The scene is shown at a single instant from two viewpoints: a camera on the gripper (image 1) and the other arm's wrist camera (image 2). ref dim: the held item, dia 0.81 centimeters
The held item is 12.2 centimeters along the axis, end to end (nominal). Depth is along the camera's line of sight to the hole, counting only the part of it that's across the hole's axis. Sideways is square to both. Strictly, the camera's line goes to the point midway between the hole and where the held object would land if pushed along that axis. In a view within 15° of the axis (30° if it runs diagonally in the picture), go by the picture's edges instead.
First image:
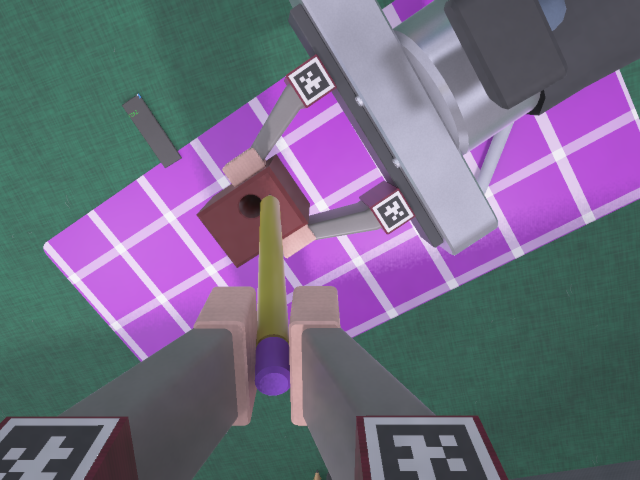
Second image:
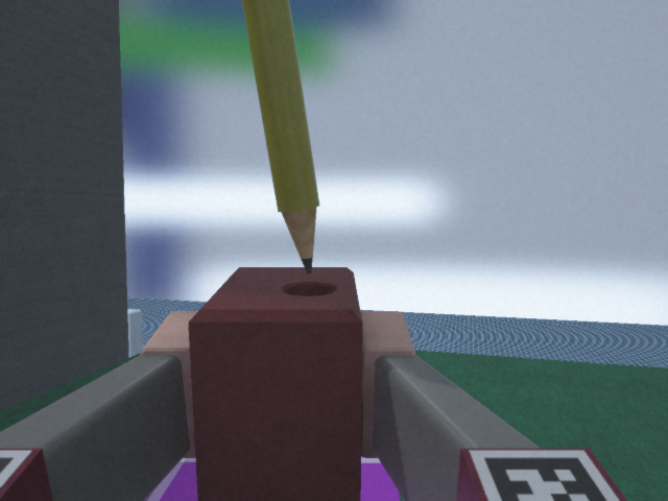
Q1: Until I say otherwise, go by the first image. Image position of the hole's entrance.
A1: [251, 206]
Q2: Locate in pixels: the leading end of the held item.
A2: [269, 195]
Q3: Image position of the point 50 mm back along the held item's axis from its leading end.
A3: [270, 242]
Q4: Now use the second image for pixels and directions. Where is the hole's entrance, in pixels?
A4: [309, 288]
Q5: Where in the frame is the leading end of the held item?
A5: [309, 273]
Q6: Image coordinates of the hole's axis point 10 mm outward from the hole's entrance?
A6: [309, 243]
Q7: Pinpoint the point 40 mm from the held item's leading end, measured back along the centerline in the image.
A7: [274, 57]
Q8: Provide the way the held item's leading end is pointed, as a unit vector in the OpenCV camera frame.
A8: [0.14, 0.97, 0.20]
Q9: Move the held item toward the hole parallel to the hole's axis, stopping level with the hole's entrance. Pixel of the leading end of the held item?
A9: [309, 303]
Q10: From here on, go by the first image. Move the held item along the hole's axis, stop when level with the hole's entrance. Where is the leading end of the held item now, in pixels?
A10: [271, 191]
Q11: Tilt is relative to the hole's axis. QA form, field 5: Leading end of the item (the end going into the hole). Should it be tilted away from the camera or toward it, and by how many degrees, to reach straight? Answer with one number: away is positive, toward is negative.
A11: 3°
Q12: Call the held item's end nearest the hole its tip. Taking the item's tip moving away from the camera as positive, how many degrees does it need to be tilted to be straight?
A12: 3°
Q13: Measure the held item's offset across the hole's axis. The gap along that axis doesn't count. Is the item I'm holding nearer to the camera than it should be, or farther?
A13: It's nearer than it should be.
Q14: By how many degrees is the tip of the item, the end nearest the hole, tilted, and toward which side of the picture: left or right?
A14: 8° to the left
